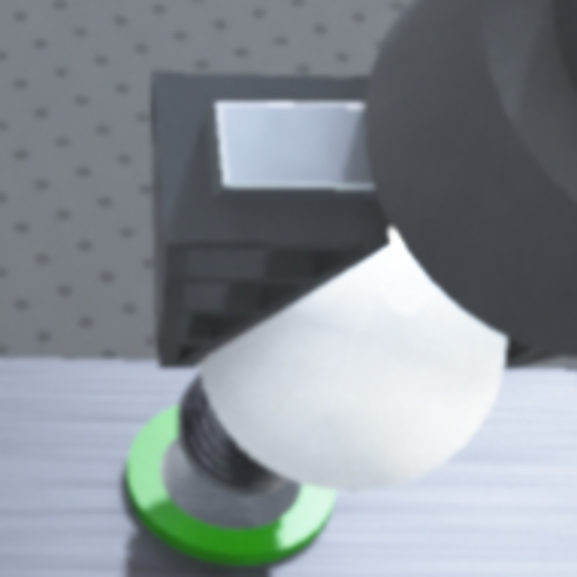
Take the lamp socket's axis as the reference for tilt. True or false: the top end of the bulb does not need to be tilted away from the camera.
False

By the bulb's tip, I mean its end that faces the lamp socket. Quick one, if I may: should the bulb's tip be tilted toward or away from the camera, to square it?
Toward

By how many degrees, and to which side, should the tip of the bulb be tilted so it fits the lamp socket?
16° to the right

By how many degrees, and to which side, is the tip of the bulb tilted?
16° to the left
